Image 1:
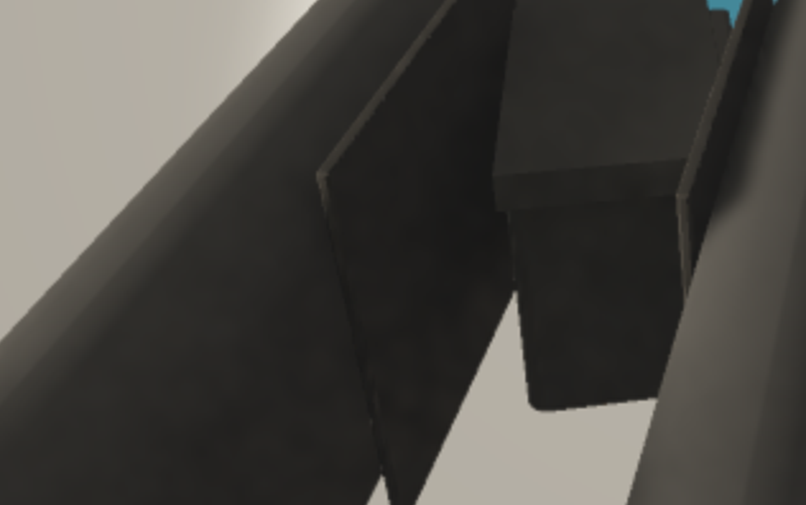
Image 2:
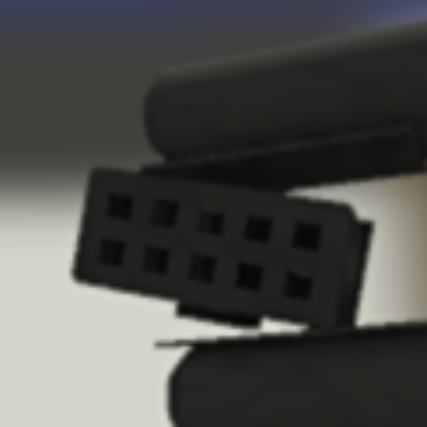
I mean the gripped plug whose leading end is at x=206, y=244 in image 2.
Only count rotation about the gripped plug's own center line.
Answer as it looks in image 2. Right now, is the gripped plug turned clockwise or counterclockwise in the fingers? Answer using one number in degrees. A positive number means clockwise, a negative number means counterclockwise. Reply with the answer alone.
16

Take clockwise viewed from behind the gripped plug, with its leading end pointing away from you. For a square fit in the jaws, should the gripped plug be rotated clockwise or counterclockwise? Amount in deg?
clockwise, 16 degrees
